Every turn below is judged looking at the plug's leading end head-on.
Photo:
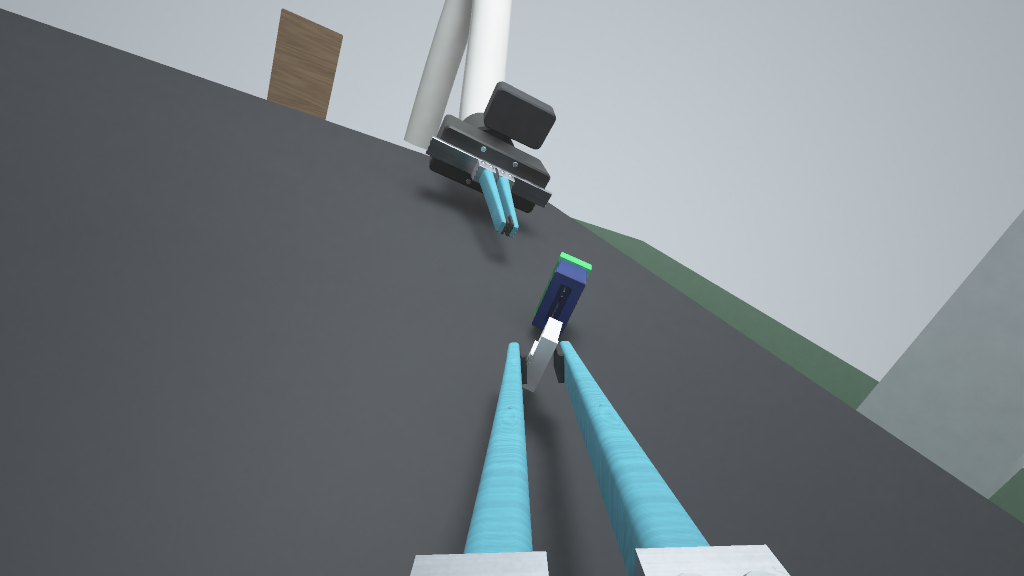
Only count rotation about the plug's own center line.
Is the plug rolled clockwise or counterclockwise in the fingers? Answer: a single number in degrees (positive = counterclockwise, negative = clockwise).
23.0
